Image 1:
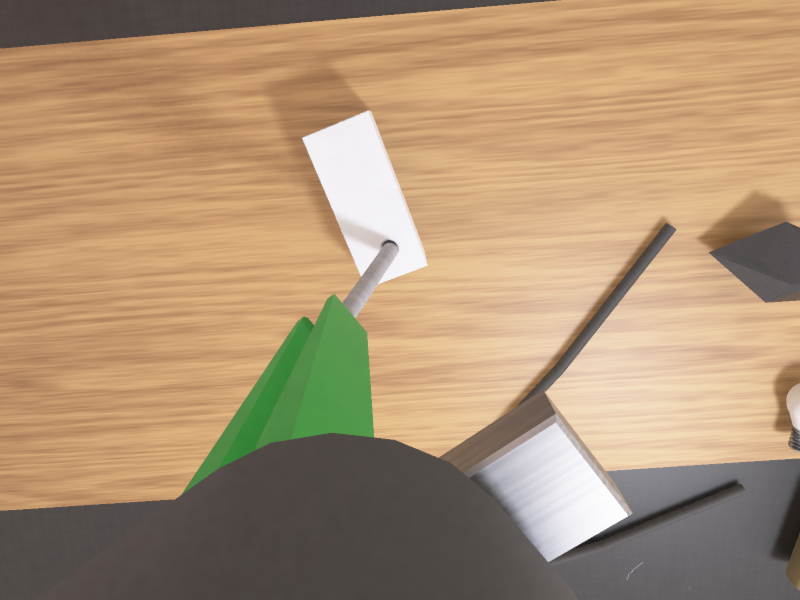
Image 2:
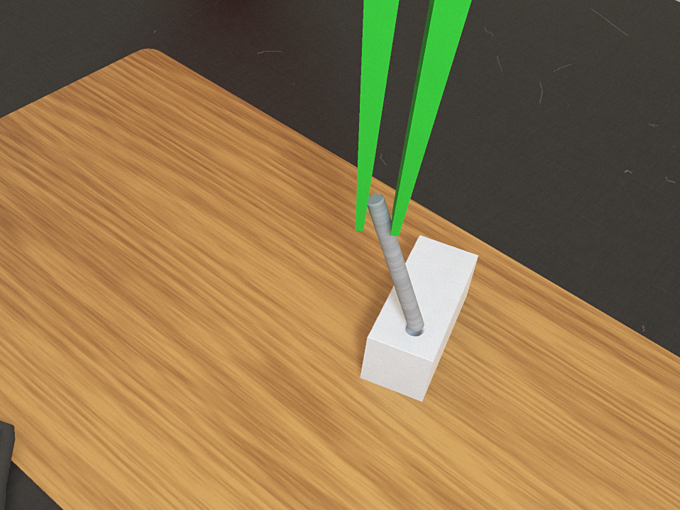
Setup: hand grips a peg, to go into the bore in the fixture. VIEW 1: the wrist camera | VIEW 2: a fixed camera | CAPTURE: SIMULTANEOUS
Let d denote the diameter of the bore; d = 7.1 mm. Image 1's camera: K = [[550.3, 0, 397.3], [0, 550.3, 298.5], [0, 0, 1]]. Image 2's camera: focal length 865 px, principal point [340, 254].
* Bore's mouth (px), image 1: [389, 248]
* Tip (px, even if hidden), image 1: [390, 249]
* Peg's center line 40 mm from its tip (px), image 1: [358, 297]
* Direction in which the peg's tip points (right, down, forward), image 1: [0.28, -0.50, 0.82]
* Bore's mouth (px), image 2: [414, 328]
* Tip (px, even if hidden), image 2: [416, 326]
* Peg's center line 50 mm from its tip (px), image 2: [388, 239]
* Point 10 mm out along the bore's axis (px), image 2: [418, 312]
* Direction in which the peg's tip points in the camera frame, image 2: [0.27, 0.70, 0.66]
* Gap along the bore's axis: 2.1 mm
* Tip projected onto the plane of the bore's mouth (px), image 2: [415, 329]
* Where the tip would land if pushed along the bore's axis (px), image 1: [390, 248]
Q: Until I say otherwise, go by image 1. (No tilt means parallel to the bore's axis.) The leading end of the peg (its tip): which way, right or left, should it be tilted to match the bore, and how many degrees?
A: Left, 16°
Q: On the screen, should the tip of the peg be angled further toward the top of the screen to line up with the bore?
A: No
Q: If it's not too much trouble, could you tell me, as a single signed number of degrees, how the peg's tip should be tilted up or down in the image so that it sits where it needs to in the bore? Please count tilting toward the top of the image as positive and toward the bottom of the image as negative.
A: -13°
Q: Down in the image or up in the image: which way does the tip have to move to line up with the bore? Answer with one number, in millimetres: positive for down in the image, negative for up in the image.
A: 0.0
